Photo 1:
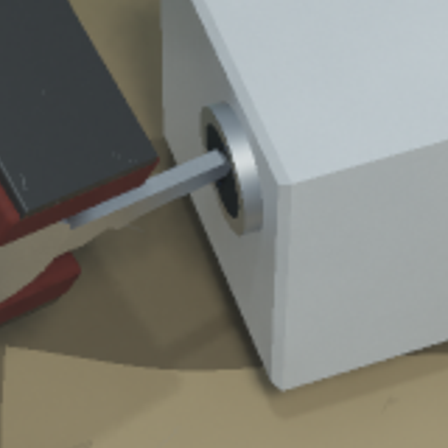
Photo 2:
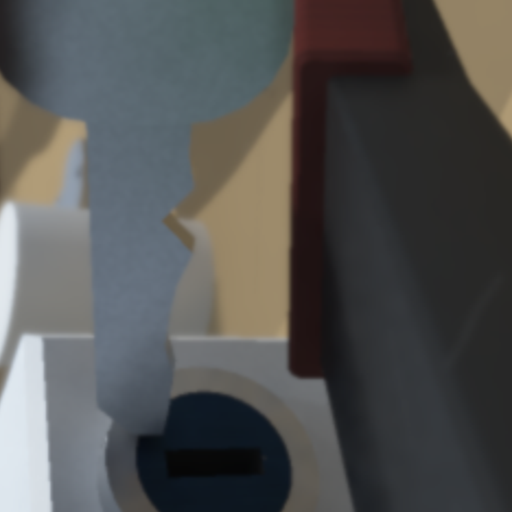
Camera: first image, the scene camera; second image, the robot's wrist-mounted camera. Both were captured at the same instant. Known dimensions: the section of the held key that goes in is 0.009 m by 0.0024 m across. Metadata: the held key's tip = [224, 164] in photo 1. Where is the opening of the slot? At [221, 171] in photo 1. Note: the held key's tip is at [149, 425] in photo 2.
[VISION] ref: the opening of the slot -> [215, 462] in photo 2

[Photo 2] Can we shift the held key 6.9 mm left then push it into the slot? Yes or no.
No. That move goes the wrong way. Swing the held key's rear end 21 degrees right and 9 degrees closer to the camera, pivoting on its tip. Twist it 15 degrees counterclockwise, as seen from its rear end. Move the held key 6.9 mm right. Then push it straight in.
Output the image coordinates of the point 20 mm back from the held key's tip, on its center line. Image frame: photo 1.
[119, 210]
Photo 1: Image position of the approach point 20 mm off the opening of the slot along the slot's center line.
[97, 206]
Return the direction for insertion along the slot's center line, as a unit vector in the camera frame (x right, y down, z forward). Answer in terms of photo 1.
[0.94, -0.23, 0.23]
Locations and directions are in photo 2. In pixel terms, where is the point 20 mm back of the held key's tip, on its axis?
[144, 237]
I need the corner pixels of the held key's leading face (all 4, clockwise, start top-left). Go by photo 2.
[136, 416], [165, 416], [162, 434], [132, 434]
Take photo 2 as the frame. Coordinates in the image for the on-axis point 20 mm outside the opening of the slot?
[283, 326]
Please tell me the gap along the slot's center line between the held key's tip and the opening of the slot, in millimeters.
0.8
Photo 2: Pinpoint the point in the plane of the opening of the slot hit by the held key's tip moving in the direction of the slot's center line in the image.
[146, 430]
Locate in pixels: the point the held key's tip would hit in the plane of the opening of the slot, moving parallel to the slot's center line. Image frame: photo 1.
[229, 163]
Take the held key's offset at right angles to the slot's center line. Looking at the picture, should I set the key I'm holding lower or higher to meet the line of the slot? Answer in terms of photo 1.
lower
